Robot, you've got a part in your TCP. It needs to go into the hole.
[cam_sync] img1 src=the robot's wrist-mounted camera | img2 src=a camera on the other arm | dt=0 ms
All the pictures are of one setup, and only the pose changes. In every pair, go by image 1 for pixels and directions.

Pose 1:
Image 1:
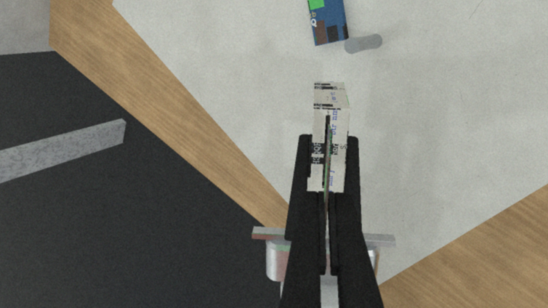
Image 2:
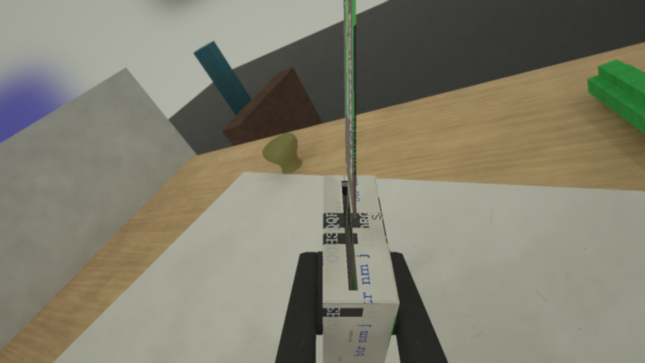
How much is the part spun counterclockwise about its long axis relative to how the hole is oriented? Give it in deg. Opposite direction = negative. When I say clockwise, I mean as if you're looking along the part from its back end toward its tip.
-1
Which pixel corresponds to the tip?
x=326, y=166
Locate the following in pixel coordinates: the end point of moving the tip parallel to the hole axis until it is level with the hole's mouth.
x=325, y=152
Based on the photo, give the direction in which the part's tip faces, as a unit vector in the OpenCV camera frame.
[0.11, -0.04, 0.99]

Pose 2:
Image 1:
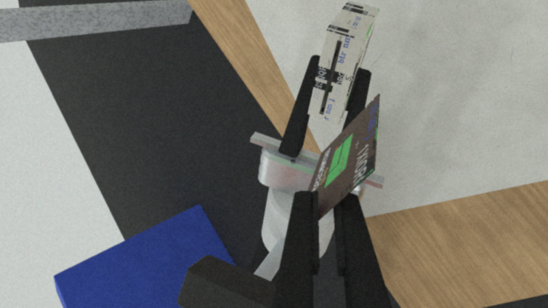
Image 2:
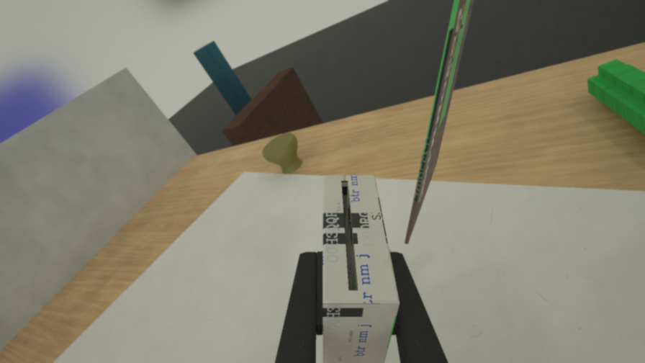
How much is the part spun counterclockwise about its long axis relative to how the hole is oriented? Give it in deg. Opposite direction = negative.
-24
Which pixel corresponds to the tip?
x=348, y=125
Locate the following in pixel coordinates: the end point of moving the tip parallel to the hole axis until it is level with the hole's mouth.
x=356, y=104
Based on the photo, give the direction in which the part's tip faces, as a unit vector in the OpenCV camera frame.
[0.25, -0.40, 0.88]

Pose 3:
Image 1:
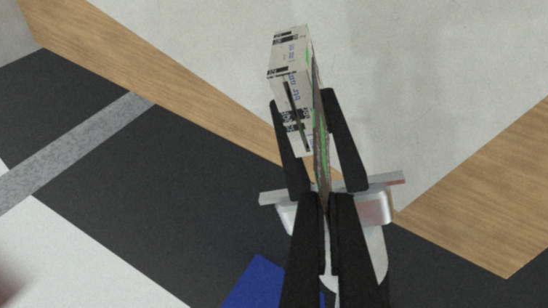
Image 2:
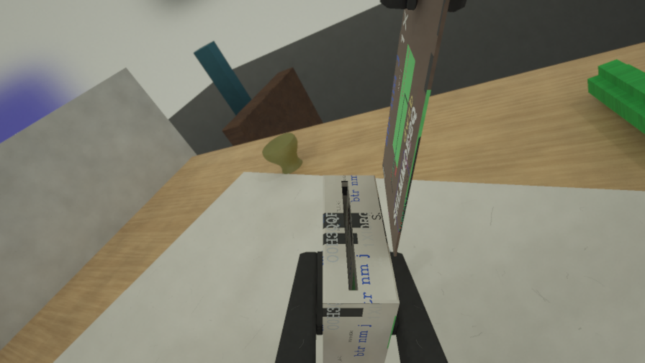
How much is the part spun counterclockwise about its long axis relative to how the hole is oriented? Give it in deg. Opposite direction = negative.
-3
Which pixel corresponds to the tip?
x=320, y=97
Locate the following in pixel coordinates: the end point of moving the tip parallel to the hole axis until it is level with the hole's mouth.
x=320, y=97
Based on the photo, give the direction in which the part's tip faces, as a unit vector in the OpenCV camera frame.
[0.04, -0.62, 0.79]
